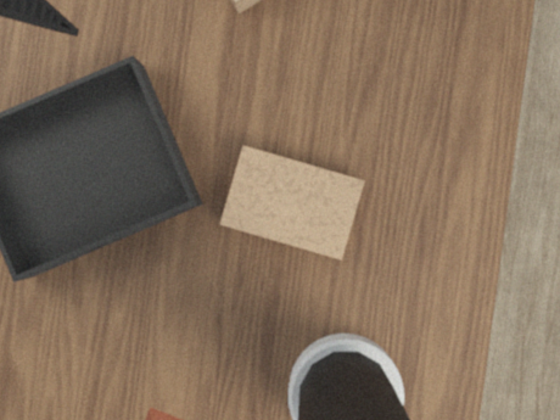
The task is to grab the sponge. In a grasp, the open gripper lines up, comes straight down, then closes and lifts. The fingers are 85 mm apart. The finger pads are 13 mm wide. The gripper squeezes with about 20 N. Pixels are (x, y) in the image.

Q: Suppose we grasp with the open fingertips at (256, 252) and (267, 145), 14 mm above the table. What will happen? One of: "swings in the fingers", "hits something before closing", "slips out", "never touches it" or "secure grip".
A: secure grip
